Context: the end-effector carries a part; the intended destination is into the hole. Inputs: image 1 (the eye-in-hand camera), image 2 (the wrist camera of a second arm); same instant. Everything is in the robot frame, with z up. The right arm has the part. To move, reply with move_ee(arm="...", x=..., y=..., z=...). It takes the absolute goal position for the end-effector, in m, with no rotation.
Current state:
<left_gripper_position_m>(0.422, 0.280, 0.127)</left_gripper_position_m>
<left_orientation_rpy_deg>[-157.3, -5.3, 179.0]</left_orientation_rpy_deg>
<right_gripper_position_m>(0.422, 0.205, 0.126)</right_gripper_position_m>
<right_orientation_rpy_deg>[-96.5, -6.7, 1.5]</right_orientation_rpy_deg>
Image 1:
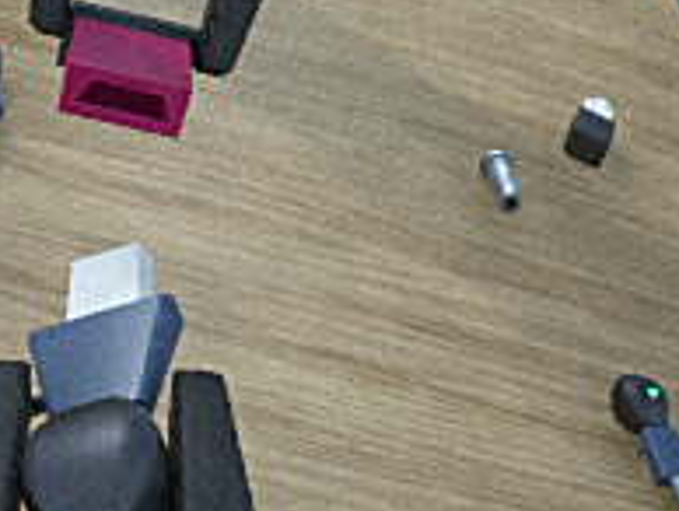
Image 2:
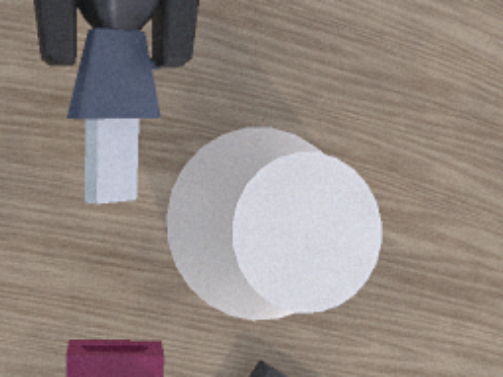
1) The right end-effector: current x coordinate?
0.422 m
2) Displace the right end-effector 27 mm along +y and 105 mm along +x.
move_ee(arm="right", x=0.527, y=0.232, z=0.126)
